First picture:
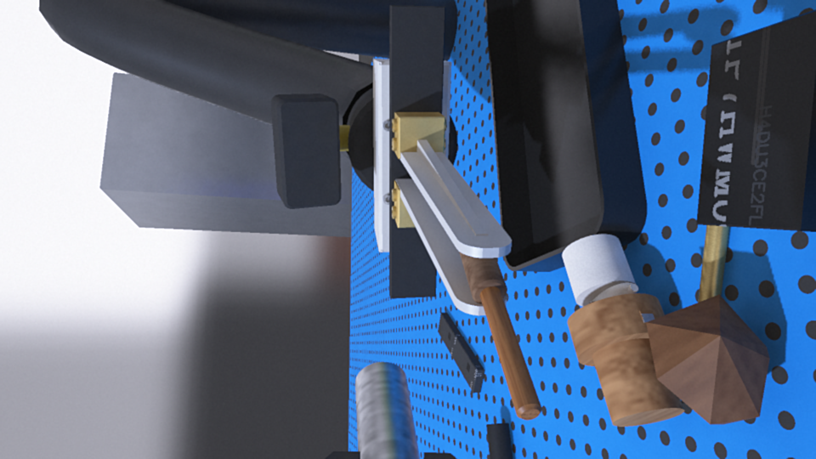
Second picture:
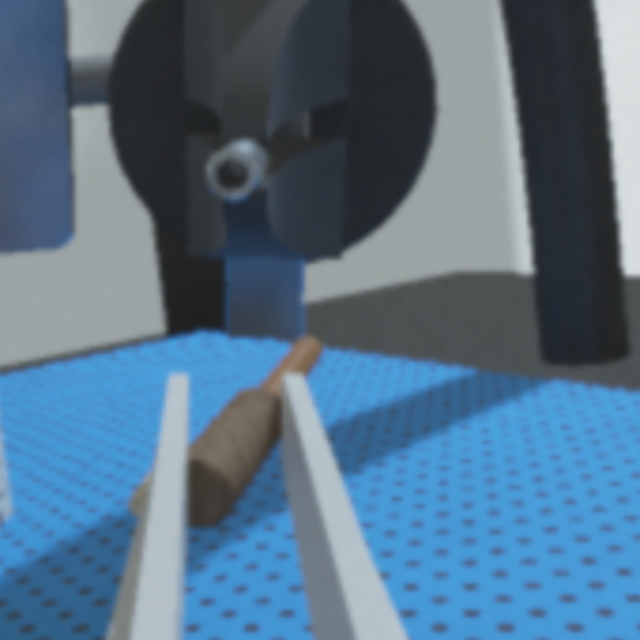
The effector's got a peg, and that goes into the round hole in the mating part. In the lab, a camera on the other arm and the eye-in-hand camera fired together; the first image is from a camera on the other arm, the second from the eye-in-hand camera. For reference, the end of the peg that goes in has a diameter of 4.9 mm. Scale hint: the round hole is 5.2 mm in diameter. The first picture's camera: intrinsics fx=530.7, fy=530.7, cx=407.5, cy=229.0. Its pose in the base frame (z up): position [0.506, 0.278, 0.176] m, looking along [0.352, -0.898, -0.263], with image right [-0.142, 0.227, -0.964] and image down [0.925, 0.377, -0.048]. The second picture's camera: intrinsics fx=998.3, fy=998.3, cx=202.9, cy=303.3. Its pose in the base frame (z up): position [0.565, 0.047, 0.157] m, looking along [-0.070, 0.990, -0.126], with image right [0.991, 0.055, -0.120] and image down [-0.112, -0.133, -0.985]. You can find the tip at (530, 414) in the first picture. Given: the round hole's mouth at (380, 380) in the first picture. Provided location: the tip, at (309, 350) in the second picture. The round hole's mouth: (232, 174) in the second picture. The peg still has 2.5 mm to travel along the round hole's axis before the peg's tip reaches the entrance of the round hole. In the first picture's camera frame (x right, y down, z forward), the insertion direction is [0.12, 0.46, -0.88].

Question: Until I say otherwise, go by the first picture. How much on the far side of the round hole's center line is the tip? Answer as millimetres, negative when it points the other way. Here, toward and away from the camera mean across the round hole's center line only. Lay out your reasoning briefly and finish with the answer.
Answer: Tip at (530, 414), round hole at (380, 380)
Gap along the axis ≈ 2.5 mm
Pushed straight in, it lands at (534, 425)
Its miss has a component of 84.2 px to the far side
Scale that way ≈ 4.17 px/mm
Offset = 84.2 / 4.17 = 20.2 mm
Answer: 20.2

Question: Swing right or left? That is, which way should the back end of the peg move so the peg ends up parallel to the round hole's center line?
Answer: Left

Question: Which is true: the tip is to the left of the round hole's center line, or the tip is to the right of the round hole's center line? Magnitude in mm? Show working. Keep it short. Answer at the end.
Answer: Tip at (530, 414), round hole at (380, 380)
Gap along the axis ≈ 2.5 mm
Pushed straight in, it lands at (534, 425)
Its miss has a component of 135.7 px right
Scale that way ≈ 5.79 px/mm
Offset = 135.7 / 5.79 = 23.4 mm
Answer: 23.4 mm right

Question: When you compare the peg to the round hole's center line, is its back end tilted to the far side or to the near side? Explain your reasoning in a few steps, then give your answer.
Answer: Tip at (530, 414)
30 mm back along its center line: (492, 299)
If it were straight, that would be at (489, 317)
The difference has a component of 17.4 px to the near side
At about 3.42 px/mm, that's 17.4 / 3.42 = 5.1 mm
Its back end leans asin(5.1 / 30) = 10° that way, so its tip points to the far side
Answer: Near side
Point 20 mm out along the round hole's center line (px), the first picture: (373, 308)
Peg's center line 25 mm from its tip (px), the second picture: (271, 398)
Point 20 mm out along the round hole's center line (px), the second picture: (216, 190)
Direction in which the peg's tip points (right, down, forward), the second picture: [0.31, -0.23, 0.92]
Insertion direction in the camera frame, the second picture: [0.14, -0.24, 0.96]
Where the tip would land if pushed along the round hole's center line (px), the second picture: (309, 346)
